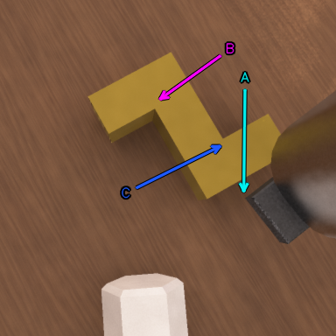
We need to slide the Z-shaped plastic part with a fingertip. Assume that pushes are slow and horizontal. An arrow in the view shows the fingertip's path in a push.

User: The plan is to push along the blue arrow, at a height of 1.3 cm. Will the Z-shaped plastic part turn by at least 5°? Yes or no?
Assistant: Yes

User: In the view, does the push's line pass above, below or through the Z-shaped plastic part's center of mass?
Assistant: Below it

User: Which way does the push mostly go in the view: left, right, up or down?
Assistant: right

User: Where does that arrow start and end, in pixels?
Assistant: From [136, 187] to [219, 146]
